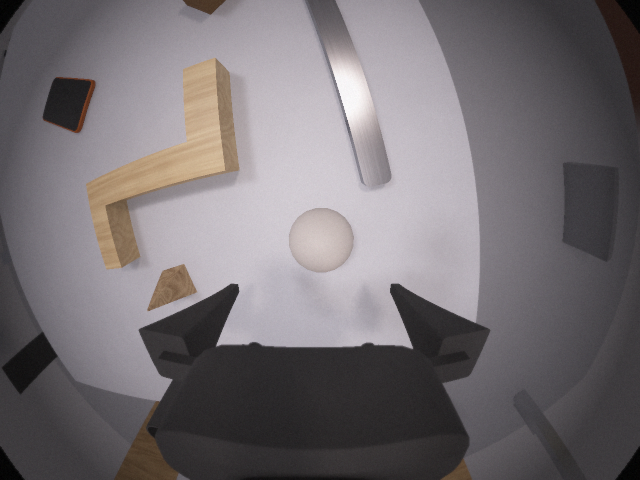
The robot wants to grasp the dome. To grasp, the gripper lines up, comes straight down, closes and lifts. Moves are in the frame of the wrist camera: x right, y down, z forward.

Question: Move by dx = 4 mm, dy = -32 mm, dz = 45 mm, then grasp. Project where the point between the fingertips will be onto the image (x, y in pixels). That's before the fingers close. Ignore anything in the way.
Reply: (320, 236)

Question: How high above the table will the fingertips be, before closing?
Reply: 19 mm

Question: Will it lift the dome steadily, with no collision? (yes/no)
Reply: no

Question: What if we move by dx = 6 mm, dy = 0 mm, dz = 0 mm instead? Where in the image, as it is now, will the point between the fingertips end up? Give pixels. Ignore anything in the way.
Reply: (324, 289)
